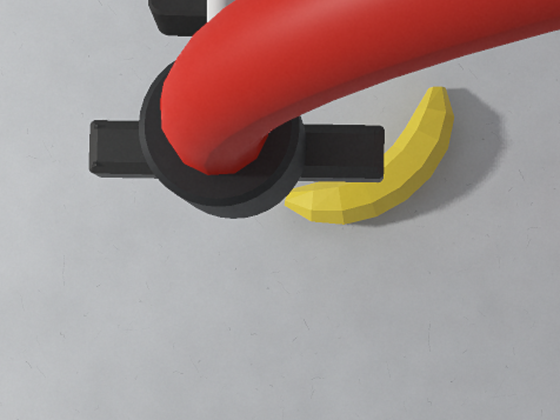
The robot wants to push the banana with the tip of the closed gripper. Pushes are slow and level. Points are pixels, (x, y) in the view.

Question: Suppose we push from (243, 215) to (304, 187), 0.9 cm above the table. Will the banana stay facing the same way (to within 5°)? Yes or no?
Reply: Yes
